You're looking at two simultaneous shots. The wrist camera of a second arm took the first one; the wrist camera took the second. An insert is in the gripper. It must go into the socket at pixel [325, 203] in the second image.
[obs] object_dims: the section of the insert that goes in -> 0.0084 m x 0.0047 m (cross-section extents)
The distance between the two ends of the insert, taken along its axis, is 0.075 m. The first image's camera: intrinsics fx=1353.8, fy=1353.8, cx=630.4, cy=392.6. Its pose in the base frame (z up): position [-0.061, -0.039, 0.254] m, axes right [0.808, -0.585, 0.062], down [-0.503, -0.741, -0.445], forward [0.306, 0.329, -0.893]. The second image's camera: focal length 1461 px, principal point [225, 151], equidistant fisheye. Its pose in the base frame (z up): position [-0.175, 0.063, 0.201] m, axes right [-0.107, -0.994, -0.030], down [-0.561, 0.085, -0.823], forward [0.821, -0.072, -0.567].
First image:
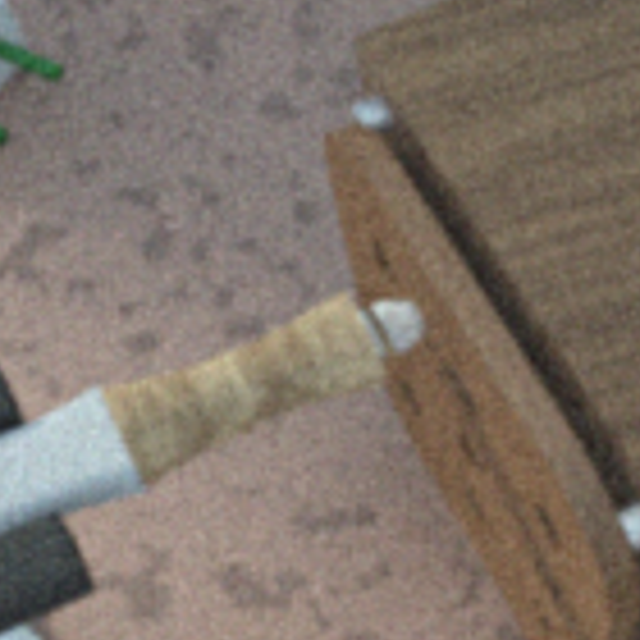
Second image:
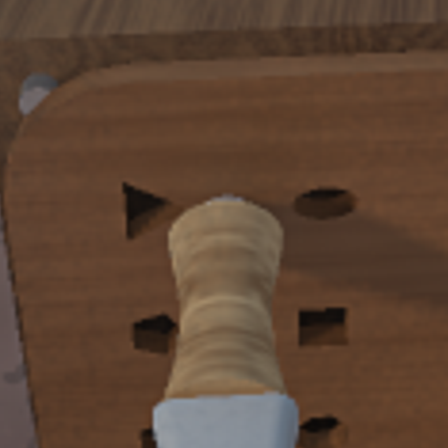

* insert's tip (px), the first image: [416, 316]
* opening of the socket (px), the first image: [463, 389]
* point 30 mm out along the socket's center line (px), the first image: [262, 490]
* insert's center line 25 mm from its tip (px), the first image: [248, 386]
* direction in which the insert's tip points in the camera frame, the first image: [0.86, -0.40, 0.32]
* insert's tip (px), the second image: [225, 205]
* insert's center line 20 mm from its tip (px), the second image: [225, 297]
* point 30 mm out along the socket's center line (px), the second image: [348, 356]
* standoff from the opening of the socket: 0.3 mm
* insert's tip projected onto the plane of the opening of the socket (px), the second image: [225, 204]
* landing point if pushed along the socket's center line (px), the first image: [418, 315]
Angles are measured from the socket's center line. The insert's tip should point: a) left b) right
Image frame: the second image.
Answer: a
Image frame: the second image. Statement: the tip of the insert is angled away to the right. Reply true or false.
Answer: true
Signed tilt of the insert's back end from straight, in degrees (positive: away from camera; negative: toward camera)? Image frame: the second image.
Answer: -3°
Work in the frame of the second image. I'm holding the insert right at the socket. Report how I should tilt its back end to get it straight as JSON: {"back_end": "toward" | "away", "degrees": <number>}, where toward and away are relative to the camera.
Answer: {"back_end": "away", "degrees": 3}
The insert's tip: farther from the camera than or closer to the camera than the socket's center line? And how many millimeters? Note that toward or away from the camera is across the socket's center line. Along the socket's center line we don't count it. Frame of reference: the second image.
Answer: 1.6 mm closer
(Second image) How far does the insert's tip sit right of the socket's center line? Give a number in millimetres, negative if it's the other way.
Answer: -13.1
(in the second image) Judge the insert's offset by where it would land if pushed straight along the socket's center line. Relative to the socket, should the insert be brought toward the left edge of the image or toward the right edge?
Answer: It should be brought toward the right edge.
